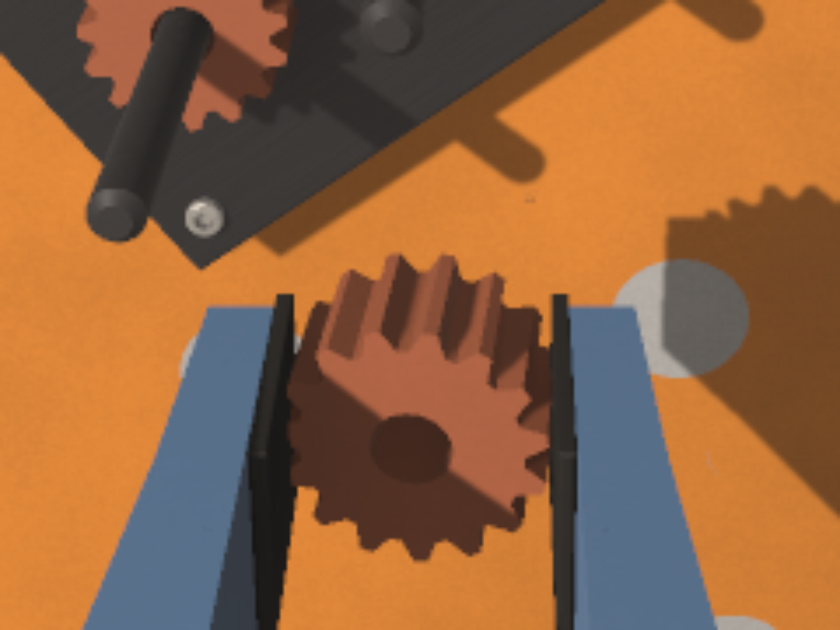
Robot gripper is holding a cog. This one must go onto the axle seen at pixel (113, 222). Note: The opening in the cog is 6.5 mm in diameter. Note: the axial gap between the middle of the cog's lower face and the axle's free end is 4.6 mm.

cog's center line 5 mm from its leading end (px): [420, 406]
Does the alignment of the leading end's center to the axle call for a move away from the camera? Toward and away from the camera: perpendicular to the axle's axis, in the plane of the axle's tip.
no
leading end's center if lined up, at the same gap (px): [101, 256]
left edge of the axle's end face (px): [94, 219]
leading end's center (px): [429, 363]
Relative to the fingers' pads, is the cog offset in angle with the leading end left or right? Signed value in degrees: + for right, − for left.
6.4
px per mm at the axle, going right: 12.2
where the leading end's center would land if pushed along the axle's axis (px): [432, 327]
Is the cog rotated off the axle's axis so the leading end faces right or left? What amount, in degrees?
right, 5.7°
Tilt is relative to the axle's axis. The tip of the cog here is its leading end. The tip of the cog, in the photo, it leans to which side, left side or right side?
right
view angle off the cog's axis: 39.7°
